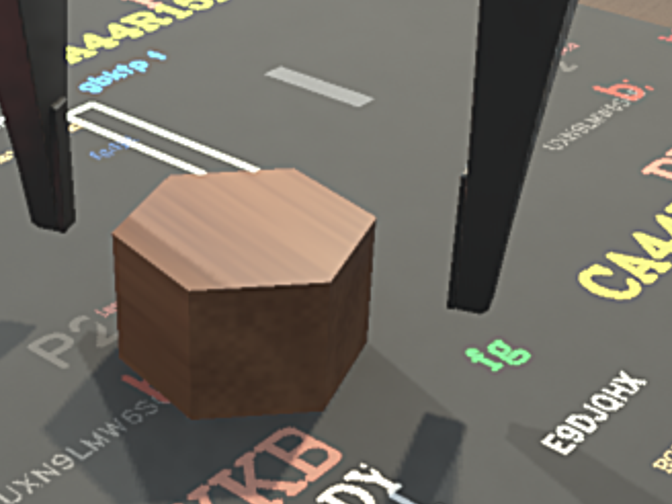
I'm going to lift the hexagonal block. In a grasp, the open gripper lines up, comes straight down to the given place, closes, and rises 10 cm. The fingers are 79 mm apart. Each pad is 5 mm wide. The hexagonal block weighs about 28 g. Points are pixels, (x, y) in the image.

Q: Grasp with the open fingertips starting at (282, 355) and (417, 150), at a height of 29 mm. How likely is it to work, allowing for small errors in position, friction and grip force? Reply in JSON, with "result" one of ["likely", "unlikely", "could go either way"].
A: {"result": "could go either way"}
